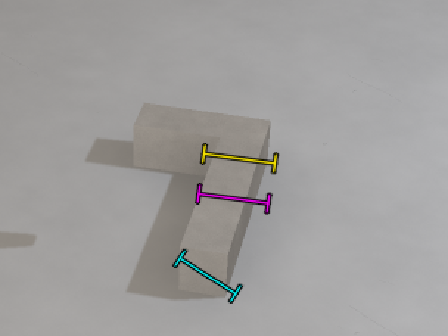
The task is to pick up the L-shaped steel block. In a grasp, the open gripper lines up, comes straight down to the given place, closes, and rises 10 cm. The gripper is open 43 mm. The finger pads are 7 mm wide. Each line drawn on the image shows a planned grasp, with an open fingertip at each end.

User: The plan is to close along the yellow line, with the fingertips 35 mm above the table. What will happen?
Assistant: The fingers miss it, and close on air.
